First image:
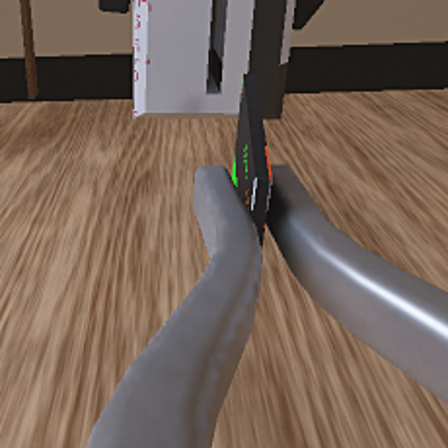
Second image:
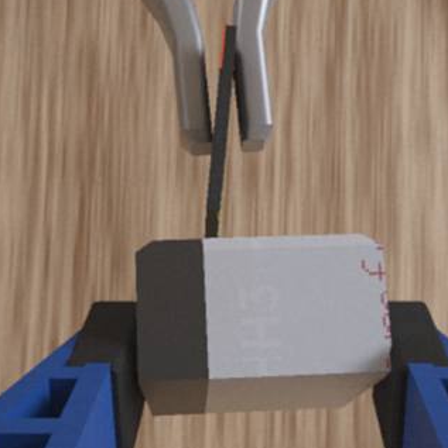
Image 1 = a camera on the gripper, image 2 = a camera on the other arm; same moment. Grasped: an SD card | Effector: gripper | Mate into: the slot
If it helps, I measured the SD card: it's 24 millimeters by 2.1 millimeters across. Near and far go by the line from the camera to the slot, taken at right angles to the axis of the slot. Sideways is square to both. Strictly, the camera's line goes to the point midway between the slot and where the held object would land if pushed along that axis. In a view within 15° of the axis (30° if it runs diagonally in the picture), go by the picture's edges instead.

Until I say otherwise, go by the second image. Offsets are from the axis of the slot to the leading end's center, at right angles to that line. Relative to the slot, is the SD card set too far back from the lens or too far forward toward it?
Too far back from the lens, 16 mm.

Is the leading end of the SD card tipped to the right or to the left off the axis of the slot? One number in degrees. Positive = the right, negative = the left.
-7

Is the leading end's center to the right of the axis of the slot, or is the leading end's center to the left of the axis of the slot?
left

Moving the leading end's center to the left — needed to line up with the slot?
no

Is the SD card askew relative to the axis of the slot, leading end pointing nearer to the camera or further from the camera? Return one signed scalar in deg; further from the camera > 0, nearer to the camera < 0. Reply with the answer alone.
-6
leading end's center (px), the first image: [242, 133]
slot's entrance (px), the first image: [217, 32]
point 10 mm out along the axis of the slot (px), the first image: [226, 48]
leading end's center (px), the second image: [210, 242]
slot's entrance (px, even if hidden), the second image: [246, 270]
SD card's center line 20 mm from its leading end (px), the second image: [221, 130]
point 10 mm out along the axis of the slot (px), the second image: [243, 202]
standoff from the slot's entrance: 9 mm
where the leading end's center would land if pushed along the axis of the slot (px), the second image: [213, 299]
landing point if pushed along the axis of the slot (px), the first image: [233, 113]

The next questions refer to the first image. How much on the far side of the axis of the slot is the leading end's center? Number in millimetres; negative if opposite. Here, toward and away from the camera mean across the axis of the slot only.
16

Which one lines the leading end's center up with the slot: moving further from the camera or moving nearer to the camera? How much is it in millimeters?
16 mm nearer

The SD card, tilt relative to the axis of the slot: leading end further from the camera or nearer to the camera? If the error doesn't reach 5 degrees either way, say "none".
none
